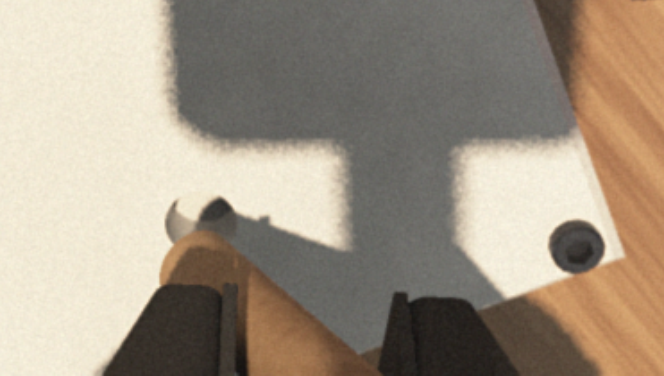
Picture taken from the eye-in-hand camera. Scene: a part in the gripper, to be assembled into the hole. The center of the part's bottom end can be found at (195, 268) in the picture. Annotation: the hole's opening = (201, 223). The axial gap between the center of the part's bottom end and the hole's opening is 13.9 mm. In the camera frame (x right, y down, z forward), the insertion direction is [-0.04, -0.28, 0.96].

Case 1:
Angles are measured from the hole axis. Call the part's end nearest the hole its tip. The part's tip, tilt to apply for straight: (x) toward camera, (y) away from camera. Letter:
x

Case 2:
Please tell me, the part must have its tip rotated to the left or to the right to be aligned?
To the right.

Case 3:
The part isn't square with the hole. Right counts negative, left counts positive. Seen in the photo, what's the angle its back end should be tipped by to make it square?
29°

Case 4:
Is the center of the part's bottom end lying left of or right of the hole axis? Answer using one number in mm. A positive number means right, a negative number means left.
0

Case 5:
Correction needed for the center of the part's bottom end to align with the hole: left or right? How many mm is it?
0 mm

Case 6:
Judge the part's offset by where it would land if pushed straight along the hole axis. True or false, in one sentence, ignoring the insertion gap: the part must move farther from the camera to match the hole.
True, it must move farther from the camera.

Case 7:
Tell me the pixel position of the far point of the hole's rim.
(198, 256)

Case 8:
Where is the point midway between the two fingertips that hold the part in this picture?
(307, 341)

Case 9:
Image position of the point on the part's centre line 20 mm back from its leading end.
(291, 360)

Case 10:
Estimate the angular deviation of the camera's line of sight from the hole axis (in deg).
31 degrees

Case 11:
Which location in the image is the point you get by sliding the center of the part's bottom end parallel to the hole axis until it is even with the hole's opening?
(200, 203)

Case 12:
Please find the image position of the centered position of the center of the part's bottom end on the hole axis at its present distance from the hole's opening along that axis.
(196, 290)
